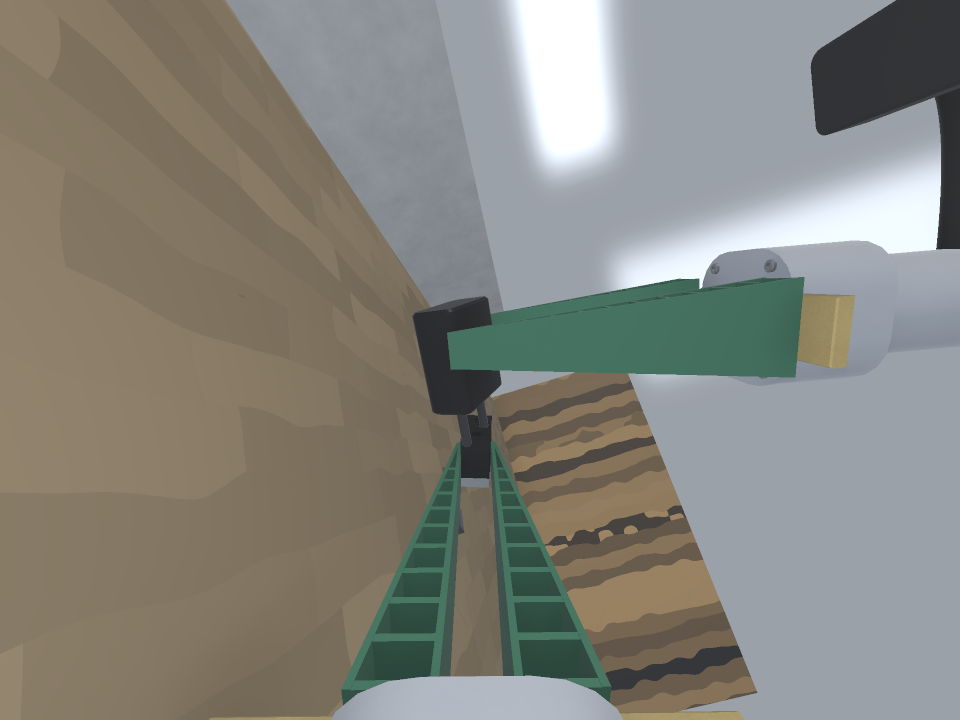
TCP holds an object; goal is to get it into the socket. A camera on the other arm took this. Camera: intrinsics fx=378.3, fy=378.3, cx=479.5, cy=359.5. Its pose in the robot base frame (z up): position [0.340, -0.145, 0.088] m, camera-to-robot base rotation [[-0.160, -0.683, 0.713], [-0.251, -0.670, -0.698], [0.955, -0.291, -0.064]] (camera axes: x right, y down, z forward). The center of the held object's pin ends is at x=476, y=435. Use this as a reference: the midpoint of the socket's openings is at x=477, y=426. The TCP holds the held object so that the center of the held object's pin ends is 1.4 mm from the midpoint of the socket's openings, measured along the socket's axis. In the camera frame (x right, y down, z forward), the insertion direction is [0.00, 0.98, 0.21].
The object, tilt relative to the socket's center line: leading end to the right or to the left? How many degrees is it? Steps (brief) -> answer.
Leading end at x=476, y=435
50 mm back along its center line: x=457, y=332
If it were straight, that would be at x=476, y=330
The difference has a component of 18.8 px to the left
At about 2.25 px/mm, that's 18.8 / 2.25 = 8.4 mm
Its tail end leans asin(8.4 / 50) = 10° that way, so its leading end points to the right
=> Right, 10°

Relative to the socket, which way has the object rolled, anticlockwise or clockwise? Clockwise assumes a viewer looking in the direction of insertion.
Clockwise

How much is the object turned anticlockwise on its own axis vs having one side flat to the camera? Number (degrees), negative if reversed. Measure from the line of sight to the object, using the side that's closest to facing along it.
-30

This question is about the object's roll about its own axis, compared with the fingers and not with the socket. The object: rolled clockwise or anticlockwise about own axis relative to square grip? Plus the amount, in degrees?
Clockwise, 27°

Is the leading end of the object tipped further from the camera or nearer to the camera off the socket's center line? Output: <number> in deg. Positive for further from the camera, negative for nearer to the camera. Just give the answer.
+2

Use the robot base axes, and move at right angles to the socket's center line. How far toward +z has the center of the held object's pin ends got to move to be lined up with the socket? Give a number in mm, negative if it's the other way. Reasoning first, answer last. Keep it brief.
Move to the right ≈ 0.6 mm, along [-0.16, -0.26, 0.95]
Move further from the camera ≈ 14.3 mm, along [0.84, -0.54, -0.01]
z: 0.6 × 0.95 + 14.3 × -0.01 = 0.4 mm
=> +0.4

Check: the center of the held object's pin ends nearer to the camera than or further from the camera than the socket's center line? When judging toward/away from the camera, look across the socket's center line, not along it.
Nearer

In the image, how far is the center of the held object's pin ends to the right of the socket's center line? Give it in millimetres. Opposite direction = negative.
-0.6

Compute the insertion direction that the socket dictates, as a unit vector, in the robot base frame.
[-0.52, -0.80, -0.30]

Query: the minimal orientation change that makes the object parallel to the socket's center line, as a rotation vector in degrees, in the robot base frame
[8, -5, -2]

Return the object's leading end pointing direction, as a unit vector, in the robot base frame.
[-0.51, -0.85, -0.14]

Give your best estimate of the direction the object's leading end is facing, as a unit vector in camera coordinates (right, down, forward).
[0.16, 0.96, 0.24]

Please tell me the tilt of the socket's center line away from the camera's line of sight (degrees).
68°

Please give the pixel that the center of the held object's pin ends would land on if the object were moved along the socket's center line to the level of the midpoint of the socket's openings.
x=476, y=438

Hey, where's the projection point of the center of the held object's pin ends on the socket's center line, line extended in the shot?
x=477, y=424

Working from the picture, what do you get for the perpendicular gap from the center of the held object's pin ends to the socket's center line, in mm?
14.3 mm
